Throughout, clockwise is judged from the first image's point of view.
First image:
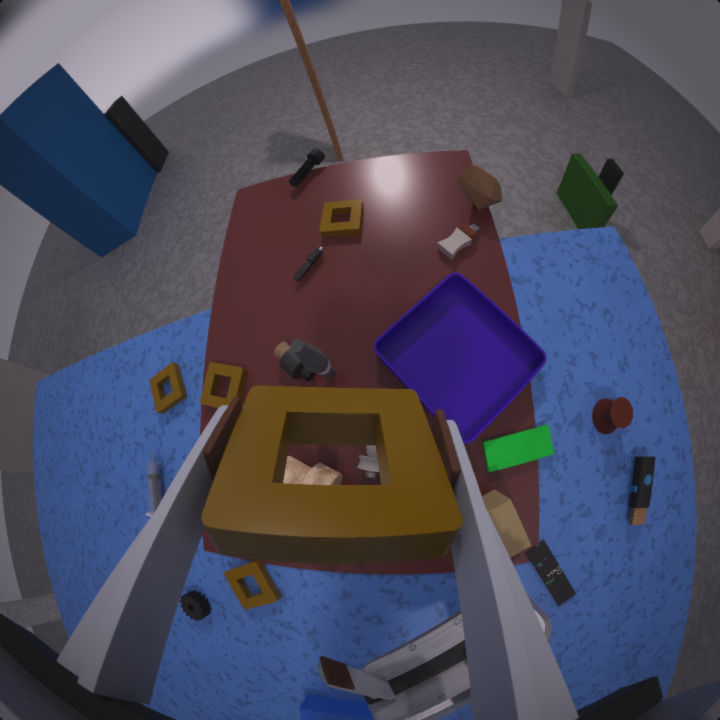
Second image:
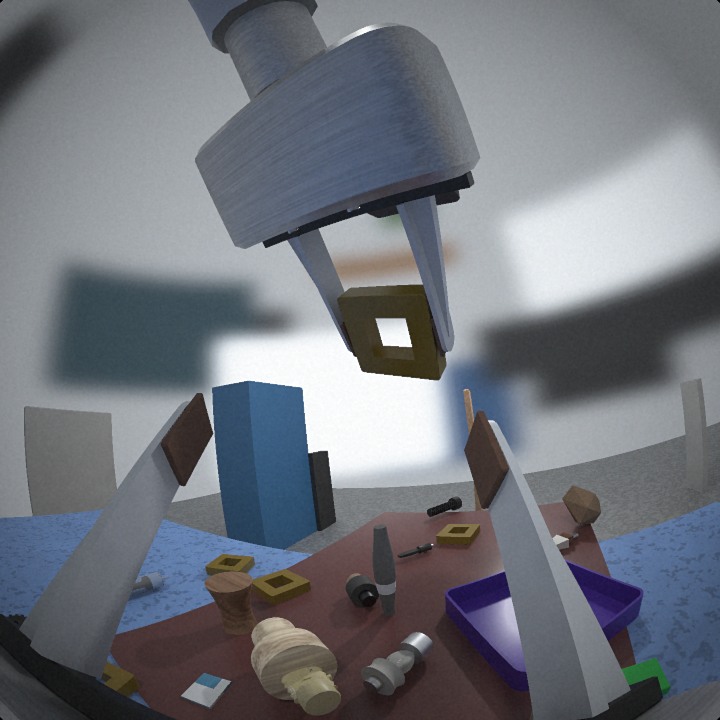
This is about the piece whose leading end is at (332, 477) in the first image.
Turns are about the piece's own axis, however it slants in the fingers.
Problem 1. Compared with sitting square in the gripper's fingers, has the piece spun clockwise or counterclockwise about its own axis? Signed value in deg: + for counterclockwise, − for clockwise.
5

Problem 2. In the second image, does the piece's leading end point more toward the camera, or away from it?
Toward

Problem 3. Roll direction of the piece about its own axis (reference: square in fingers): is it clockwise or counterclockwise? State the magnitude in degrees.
Counterclockwise, 5 degrees
